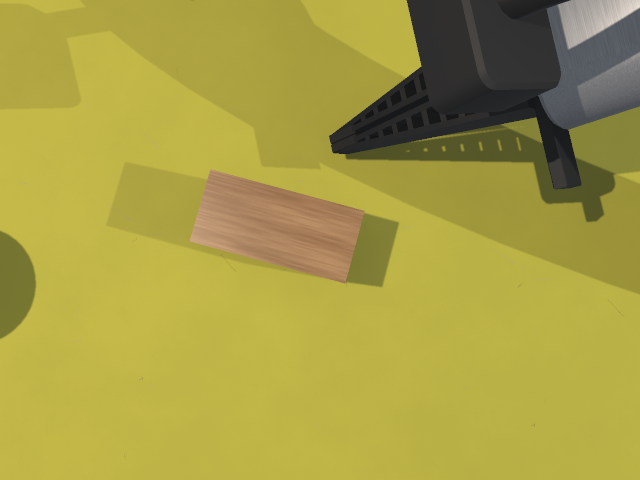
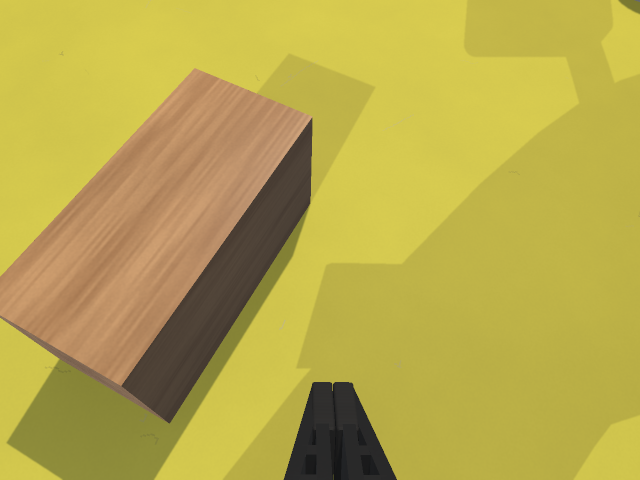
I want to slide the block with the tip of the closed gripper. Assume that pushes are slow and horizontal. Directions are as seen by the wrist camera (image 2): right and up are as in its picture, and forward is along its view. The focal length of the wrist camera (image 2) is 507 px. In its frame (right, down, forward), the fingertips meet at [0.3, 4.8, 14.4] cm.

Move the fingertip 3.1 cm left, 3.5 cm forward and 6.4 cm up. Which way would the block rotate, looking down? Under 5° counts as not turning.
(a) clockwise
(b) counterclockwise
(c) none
b

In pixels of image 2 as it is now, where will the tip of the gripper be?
[243, 193]
